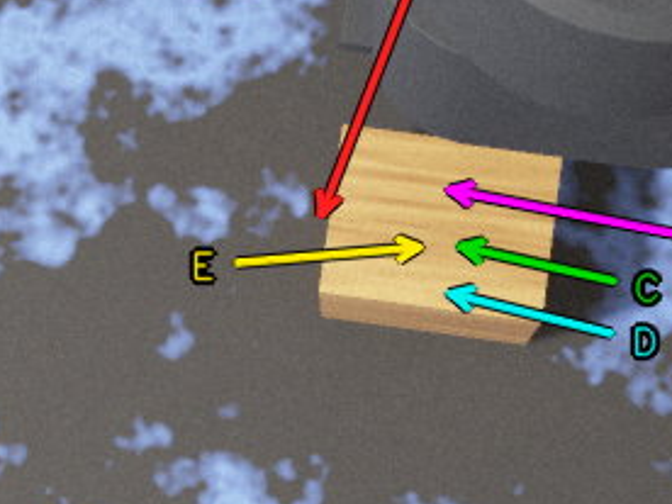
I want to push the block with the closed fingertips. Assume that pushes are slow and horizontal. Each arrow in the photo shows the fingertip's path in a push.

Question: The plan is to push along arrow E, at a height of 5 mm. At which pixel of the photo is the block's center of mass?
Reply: (437, 238)

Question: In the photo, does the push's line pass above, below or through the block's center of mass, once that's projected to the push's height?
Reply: Through it

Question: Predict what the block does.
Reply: It slides along with almost no turn.
